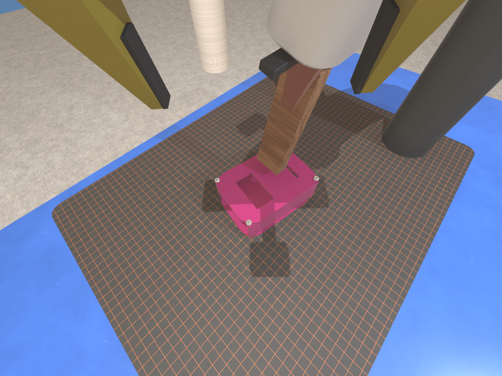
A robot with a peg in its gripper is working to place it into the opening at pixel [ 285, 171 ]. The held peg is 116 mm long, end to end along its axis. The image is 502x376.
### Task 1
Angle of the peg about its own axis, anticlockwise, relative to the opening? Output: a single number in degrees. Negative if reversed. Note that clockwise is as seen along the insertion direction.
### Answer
11

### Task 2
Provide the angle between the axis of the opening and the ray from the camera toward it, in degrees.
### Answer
38°

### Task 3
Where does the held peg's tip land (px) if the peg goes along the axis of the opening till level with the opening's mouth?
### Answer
[269, 170]

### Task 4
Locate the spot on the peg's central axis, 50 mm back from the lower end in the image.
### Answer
[282, 131]

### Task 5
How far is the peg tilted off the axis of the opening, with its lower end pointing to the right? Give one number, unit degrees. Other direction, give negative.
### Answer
-10

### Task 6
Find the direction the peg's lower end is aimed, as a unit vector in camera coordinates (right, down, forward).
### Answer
[-0.17, 0.58, 0.79]

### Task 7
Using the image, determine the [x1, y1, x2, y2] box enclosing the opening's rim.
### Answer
[271, 159, 299, 183]

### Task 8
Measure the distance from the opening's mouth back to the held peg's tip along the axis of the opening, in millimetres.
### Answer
12 mm

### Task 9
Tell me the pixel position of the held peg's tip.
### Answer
[270, 164]

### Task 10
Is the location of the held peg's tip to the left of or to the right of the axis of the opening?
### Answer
left

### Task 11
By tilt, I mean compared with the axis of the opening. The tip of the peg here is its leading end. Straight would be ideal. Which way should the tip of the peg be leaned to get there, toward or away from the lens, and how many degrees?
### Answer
Away from the lens, 5°
